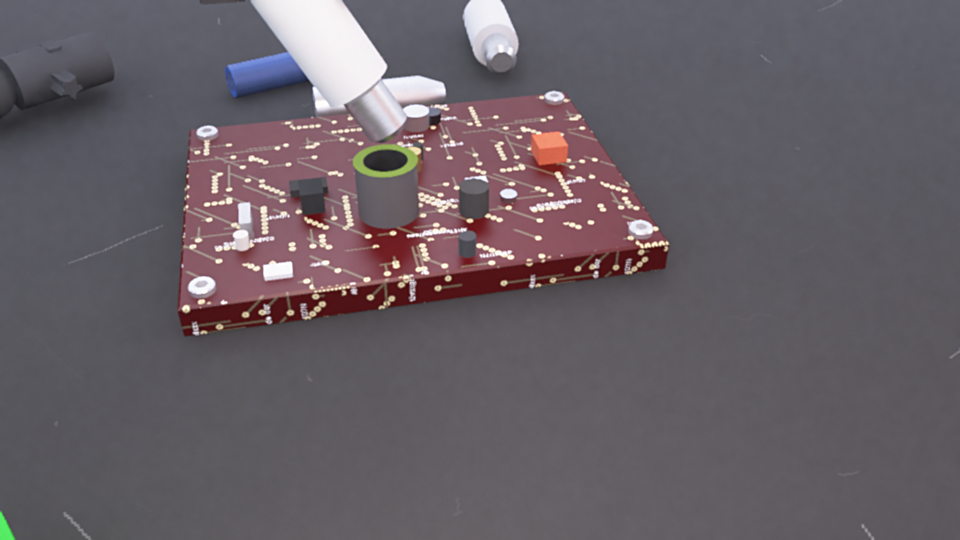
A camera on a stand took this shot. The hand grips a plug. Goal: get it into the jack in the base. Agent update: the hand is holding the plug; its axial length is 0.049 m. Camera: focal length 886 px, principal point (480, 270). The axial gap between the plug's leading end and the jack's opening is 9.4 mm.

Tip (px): (392, 132)
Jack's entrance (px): (385, 160)
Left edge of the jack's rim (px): (362, 161)
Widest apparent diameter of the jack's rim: 45 px
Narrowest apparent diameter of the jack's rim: 23 px
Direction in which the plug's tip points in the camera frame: [0.52, 0.71, 0.47]
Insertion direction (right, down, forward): [0.00, 0.80, 0.60]
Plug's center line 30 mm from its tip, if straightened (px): (384, 10)
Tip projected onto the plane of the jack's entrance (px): (394, 166)

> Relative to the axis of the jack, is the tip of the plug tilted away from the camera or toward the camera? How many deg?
Toward, 8 deg

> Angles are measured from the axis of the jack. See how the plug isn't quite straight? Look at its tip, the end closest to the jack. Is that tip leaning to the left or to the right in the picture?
Right

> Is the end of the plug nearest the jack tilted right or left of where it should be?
right

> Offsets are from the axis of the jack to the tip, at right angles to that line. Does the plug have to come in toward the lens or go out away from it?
out

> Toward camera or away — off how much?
3.4 mm toward the camera.
